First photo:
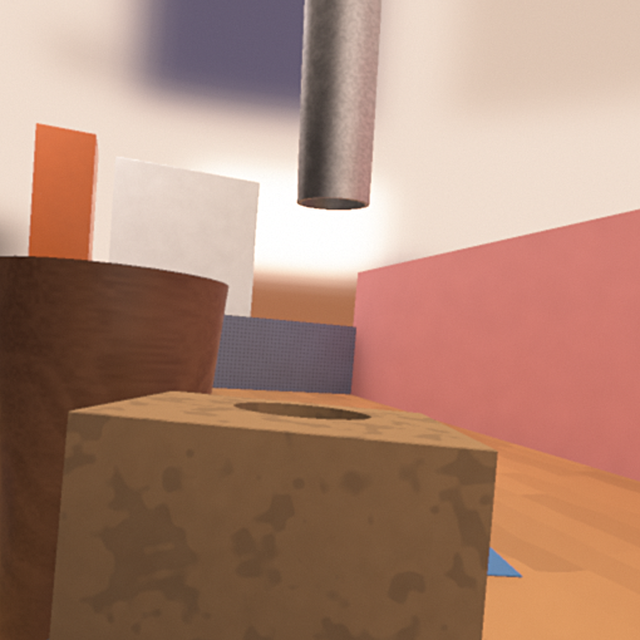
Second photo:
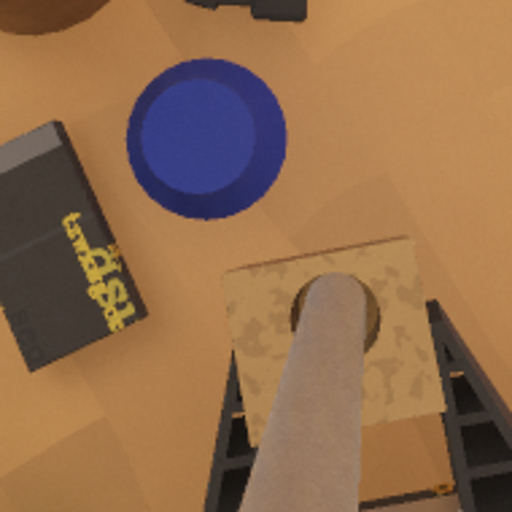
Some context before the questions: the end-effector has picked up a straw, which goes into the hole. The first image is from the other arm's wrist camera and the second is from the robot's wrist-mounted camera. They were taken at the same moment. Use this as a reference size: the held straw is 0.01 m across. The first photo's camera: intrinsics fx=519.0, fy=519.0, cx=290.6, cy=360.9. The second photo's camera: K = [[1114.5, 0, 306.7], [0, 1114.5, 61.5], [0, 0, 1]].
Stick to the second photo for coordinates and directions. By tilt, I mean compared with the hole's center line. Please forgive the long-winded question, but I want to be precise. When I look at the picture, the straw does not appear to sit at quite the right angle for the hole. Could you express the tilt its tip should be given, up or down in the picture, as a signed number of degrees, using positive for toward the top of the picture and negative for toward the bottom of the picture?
-7°
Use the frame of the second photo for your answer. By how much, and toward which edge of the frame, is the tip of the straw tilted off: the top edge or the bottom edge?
7° toward the top edge
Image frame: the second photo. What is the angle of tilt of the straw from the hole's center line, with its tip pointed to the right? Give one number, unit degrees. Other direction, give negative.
+1
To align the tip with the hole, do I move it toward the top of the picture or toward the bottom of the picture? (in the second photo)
Down
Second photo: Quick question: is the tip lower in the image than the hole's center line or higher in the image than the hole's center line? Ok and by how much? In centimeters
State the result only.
0.50 cm higher
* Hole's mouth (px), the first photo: (302, 410)
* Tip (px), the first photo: (332, 204)
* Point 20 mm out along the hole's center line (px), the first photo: (315, 253)
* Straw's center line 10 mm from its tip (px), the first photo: (336, 127)
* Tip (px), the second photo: (336, 302)
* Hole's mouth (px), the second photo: (335, 318)
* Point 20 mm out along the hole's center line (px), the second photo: (332, 328)
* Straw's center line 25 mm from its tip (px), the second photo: (330, 335)
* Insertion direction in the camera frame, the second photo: [0.05, 0.14, 0.99]
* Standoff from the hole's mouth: 2.79 cm
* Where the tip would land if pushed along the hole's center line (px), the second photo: (339, 292)
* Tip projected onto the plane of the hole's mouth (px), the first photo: (315, 408)
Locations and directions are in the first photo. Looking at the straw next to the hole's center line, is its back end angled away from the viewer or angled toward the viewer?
Toward
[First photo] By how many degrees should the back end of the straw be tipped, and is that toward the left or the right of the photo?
2°, toward the right.
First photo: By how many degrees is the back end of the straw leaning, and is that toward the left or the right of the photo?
2°, toward the left.
